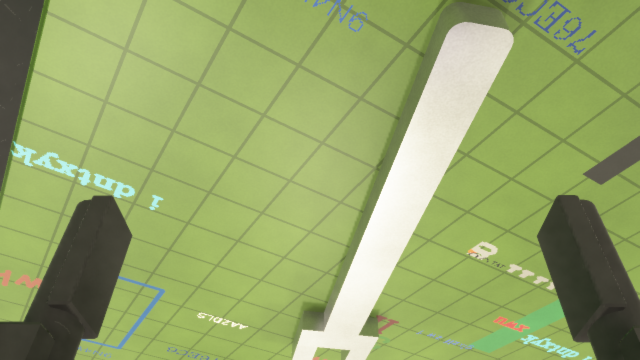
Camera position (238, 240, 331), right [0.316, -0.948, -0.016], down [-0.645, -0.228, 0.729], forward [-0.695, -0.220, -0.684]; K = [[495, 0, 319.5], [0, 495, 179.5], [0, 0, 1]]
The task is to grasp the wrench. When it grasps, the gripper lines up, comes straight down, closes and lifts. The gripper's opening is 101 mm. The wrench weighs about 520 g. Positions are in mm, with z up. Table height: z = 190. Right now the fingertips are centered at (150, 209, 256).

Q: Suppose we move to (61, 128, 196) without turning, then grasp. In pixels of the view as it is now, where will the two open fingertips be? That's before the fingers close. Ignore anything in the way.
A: (323, 263) and (532, 264)

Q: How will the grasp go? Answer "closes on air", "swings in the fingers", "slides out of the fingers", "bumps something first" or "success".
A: success
